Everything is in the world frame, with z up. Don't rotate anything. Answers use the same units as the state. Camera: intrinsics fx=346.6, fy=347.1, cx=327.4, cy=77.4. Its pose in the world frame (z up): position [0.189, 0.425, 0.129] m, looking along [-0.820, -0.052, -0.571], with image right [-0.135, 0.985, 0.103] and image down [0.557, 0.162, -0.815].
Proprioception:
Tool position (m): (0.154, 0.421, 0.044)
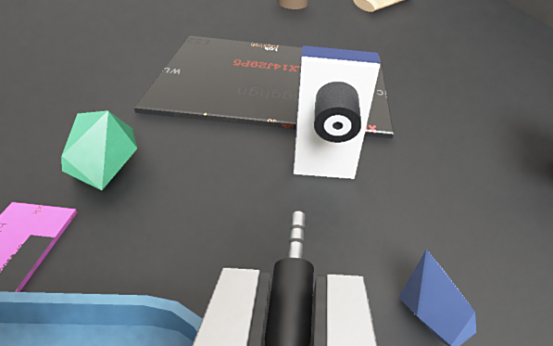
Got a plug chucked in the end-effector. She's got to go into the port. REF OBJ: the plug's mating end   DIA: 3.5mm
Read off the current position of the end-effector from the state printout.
(0.154, 0.421, 0.044)

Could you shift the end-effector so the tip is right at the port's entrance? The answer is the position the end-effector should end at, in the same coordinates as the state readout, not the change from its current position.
(0.118, 0.427, 0.044)

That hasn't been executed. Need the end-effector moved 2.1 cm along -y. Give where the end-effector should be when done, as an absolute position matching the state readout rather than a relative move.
(0.154, 0.400, 0.044)
